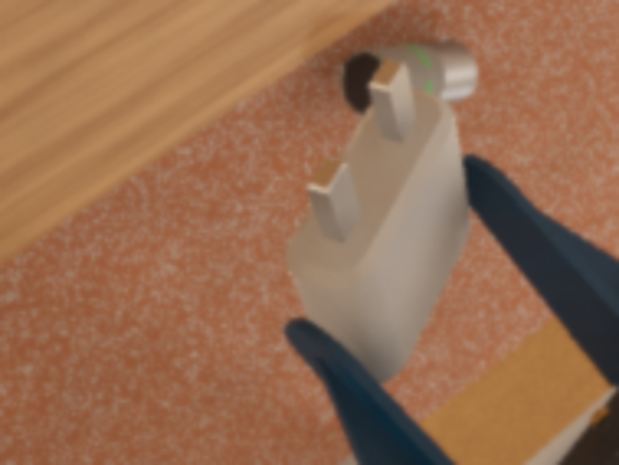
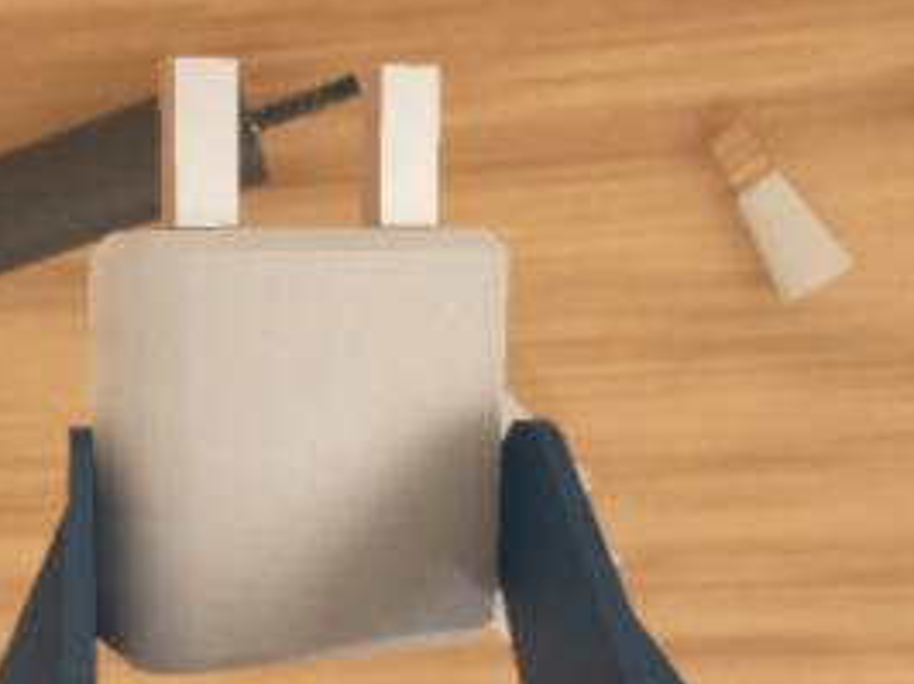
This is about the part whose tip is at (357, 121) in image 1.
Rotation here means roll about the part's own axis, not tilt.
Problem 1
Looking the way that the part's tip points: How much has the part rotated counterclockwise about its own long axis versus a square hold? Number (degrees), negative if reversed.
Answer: -18
